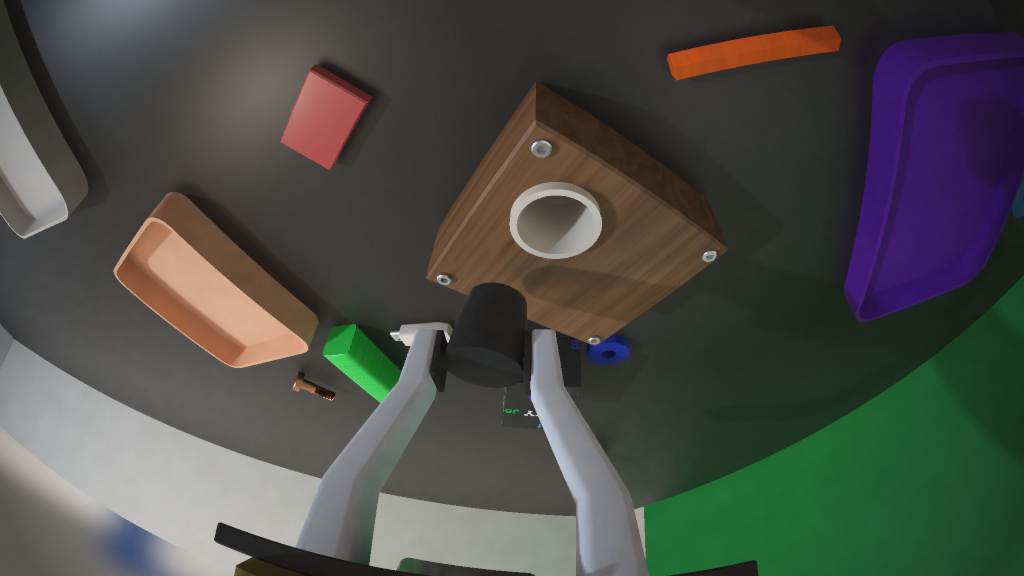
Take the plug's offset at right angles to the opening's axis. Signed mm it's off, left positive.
17 mm

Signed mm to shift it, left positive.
-17 mm

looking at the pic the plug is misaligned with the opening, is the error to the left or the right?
to the left

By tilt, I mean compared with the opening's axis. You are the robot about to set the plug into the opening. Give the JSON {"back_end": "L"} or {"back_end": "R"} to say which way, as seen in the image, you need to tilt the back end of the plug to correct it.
{"back_end": "R"}

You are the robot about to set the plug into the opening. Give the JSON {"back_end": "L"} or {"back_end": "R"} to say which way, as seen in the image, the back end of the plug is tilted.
{"back_end": "L"}

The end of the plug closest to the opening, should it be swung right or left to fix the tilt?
It should be swung left.

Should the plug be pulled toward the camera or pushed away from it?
pulled

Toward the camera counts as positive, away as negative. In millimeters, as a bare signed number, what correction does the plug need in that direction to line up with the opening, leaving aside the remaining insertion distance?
25
